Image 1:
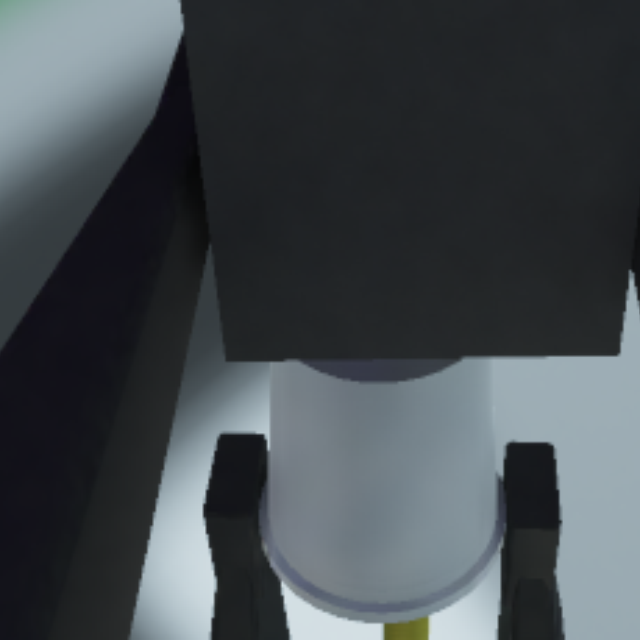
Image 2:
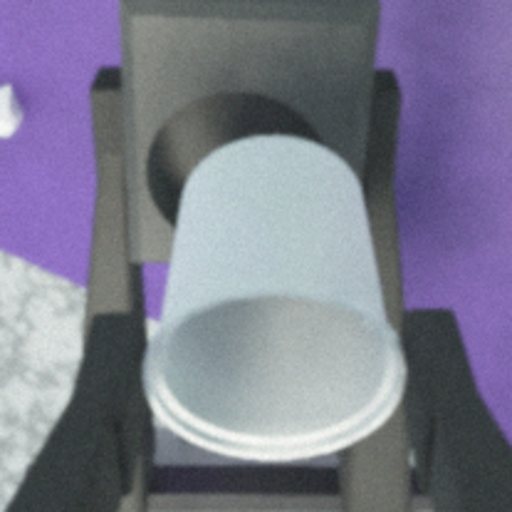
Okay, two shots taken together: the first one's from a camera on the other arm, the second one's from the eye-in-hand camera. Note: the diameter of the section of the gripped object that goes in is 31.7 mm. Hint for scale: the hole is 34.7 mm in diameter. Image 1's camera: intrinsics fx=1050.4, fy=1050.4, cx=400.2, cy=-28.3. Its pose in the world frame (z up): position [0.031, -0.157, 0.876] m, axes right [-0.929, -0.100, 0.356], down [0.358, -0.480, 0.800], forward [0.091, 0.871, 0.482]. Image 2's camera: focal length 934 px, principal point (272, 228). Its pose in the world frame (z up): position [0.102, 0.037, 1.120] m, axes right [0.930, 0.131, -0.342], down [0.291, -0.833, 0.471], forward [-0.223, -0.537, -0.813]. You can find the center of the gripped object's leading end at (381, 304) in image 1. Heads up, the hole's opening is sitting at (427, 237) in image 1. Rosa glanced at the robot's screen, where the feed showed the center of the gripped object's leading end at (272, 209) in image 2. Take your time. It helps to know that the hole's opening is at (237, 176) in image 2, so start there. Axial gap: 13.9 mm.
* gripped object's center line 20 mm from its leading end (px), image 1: (382, 416)
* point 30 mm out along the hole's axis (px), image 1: (426, 389)
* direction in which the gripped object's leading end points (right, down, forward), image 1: [0.00, -0.94, -0.34]
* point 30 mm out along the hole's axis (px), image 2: (233, 268)
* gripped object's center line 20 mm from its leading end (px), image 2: (273, 291)
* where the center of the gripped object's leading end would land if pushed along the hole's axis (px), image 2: (272, 170)
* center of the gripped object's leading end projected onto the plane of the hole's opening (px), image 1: (379, 230)
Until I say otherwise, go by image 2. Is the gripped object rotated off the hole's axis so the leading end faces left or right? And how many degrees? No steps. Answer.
0 degrees
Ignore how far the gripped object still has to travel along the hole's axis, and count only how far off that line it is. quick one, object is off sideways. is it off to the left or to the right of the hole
to the right
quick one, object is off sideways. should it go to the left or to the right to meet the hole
to the left
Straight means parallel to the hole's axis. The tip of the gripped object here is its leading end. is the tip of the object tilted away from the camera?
no
